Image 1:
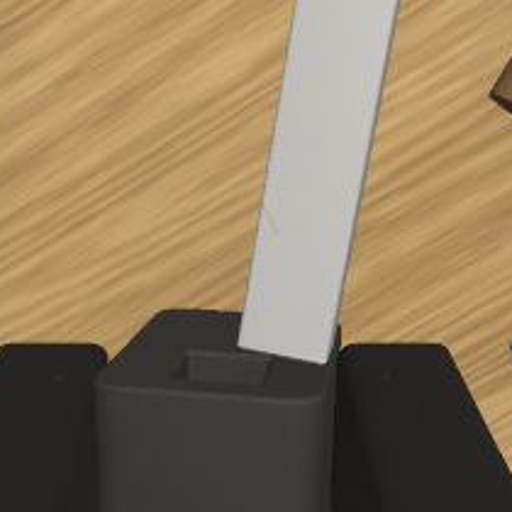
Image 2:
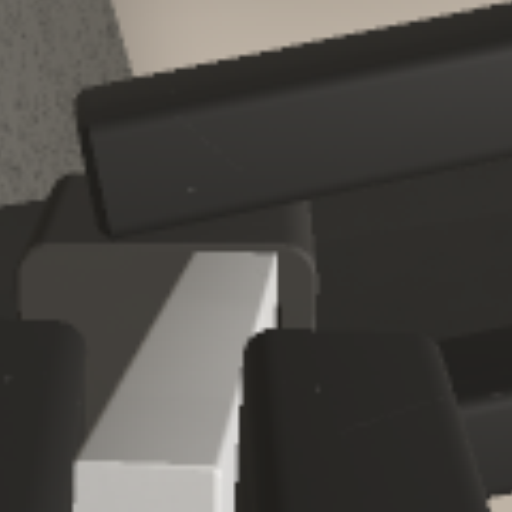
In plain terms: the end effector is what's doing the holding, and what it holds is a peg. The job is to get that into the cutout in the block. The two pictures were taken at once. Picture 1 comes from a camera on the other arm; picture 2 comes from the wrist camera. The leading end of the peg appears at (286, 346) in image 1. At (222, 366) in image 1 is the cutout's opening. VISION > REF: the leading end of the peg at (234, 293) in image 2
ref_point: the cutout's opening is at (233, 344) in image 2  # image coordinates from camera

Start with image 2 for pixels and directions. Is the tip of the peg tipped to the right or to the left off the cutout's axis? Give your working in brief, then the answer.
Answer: Tip at (234, 293)
50 mm back along its center line: (195, 399)
If it were straight, that would be at (226, 472)
The difference has a component of 34.3 px to the left
At about 12.03 px/mm, that's 34.3 / 12.03 = 2.9 mm
Its rear end leans asin(2.9 / 50) = 3° that way, so its tip points to the right
Answer: right
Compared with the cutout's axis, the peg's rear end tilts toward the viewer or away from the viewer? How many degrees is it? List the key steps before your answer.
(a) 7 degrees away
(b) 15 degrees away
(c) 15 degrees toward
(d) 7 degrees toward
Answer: Tip at (234, 293)
50 mm back along its center line: (195, 399)
If it were straight, that would be at (226, 472)
The difference has a component of 70.0 px toward the viewer
At about 11.15 px/mm, that's 70.0 / 11.15 = 6.3 mm
Its rear end leans asin(6.3 / 50) = 7° that way, so its tip points away from the viewer
Answer: d
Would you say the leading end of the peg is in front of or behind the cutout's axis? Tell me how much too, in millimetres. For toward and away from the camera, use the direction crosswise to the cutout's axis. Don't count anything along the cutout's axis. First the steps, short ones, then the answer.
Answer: Image 2: tip at (234, 293), cutout at (233, 344)
Image 1: tip at (286, 346), cutout at (222, 366)
Let g be the gap along the axis, d the offset away from image 2's camera, and s the offset to the right in image 2
s ≈ -0.1 mm
In image 2 it looks -5.6 mm out along the axis: 0.33 g + 0.95 d = -5.6
In image 1 it looks 2.2 mm out along the axis: 0.95 g + 0.06 d - 0.3 s = 2.2
Solving: g = 2.7 mm, d = -6.8 mm
Answer: 6.8 mm in front
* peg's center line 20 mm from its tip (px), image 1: (321, 157)
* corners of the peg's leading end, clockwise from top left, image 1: (250, 329), (333, 345), (325, 366), (235, 347)
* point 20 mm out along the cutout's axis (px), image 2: (230, 408)
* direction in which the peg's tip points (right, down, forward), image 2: [0.08, -0.22, 0.97]
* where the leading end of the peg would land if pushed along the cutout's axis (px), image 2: (234, 286)
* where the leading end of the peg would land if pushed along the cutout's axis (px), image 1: (285, 371)
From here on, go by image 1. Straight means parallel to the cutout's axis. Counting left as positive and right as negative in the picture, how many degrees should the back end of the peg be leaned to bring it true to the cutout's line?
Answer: 8°
